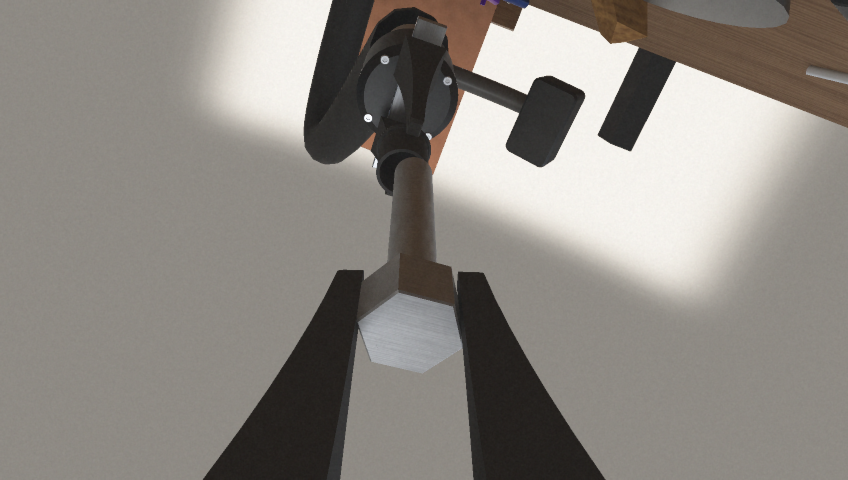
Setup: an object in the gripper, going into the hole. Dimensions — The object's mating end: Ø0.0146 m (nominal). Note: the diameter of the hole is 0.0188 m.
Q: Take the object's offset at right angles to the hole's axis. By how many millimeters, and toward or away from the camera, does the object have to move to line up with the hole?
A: 4.2 mm away from the camera.

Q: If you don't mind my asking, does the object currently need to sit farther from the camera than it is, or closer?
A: farther

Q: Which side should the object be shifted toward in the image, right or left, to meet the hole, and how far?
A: Left, 4.4 mm

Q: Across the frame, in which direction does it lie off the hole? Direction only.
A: right

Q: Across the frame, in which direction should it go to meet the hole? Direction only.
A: left
